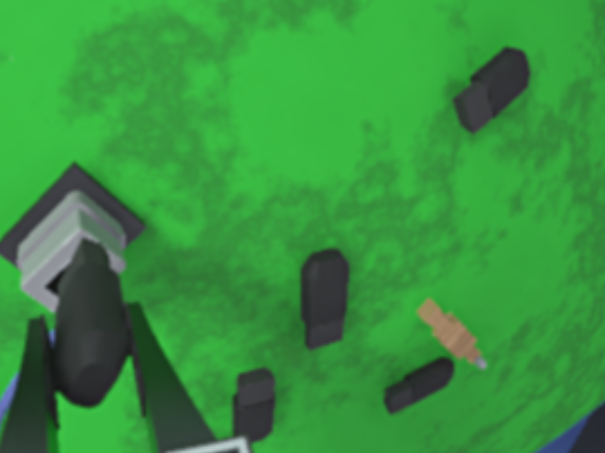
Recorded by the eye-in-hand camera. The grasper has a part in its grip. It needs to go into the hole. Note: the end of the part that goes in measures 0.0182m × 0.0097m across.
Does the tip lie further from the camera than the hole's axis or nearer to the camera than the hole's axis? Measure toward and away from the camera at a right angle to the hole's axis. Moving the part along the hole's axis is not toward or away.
nearer
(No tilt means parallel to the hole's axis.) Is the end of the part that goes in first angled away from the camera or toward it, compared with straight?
toward
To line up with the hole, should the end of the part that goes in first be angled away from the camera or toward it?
away
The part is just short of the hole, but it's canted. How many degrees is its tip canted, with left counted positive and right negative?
-2°
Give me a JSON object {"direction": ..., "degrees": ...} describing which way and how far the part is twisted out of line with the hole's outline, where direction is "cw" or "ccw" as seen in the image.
{"direction": "ccw", "degrees": 20}
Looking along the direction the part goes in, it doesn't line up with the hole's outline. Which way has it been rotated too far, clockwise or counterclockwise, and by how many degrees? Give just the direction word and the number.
counterclockwise 20
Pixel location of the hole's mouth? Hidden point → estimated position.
(73, 277)
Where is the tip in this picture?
(85, 266)
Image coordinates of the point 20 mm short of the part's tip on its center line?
(87, 308)
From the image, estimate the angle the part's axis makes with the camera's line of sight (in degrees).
33
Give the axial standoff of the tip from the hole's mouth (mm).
12.2
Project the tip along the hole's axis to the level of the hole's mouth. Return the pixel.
(82, 246)
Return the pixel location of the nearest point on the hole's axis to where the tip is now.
(75, 298)
